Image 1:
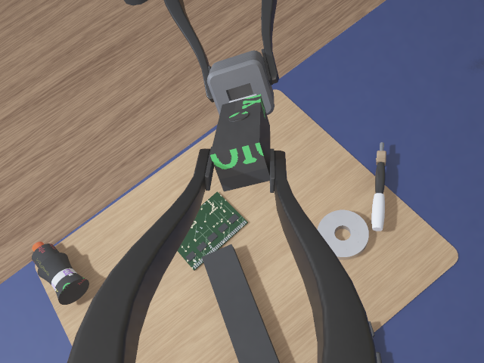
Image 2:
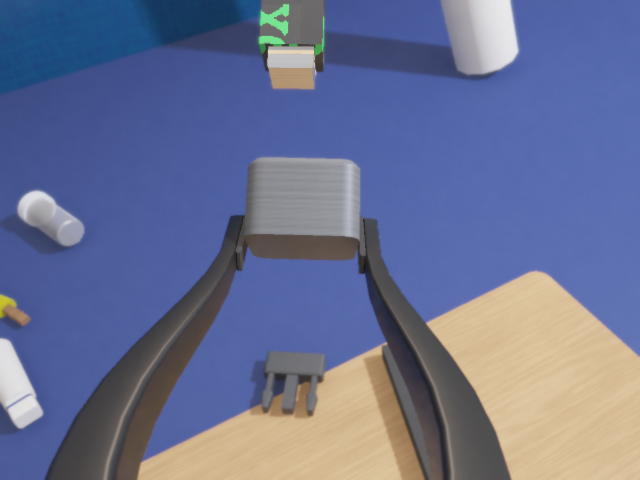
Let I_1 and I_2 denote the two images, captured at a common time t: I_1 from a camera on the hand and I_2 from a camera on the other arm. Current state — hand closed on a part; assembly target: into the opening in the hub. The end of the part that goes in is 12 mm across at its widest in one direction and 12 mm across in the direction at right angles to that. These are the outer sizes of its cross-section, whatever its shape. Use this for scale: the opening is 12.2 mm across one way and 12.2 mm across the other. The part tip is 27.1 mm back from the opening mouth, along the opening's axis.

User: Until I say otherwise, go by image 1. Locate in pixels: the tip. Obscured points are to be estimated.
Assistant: [246, 110]
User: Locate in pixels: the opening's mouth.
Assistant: [241, 98]
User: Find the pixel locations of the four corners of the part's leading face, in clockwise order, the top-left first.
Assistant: [230, 101], [256, 94], [263, 118], [238, 125]
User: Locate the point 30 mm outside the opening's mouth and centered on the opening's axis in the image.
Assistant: [238, 121]
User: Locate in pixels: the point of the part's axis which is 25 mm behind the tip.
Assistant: [244, 133]
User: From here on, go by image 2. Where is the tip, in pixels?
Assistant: [291, 78]
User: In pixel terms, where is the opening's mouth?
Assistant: [305, 177]
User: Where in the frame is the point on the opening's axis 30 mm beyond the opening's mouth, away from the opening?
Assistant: [309, 74]
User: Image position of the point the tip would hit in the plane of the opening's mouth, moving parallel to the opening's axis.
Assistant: [287, 173]
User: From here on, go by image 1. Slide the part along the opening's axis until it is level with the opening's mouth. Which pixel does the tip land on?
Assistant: [248, 89]
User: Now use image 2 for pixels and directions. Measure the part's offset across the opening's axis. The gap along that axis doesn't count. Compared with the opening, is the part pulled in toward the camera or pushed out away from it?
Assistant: Pulled in
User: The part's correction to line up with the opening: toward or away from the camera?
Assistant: Away
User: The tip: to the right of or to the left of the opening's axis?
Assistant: left
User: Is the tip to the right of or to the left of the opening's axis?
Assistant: left
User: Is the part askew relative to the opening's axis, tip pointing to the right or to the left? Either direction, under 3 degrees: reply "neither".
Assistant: neither
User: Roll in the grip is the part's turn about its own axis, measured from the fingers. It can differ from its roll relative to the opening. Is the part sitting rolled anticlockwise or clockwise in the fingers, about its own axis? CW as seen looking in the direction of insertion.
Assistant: anticlockwise
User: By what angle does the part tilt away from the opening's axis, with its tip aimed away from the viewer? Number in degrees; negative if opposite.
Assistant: 0.0
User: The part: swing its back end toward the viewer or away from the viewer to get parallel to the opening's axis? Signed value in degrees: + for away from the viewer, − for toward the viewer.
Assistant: 0.0
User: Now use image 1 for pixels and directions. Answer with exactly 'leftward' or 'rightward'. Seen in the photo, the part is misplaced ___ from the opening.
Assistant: rightward
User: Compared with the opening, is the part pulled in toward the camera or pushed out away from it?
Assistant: Pulled in
